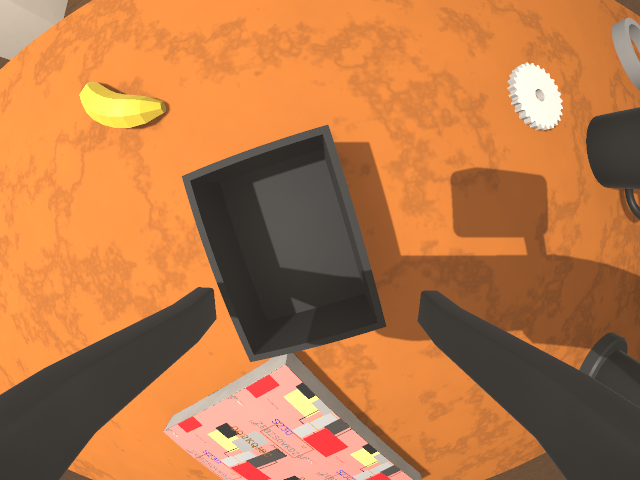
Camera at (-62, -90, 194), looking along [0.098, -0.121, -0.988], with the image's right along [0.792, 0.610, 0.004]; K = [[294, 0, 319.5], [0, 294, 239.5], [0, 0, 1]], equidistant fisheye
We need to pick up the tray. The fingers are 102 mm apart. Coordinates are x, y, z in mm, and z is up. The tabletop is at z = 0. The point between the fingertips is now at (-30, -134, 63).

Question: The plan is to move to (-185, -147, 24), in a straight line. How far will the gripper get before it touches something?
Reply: About 49 mm
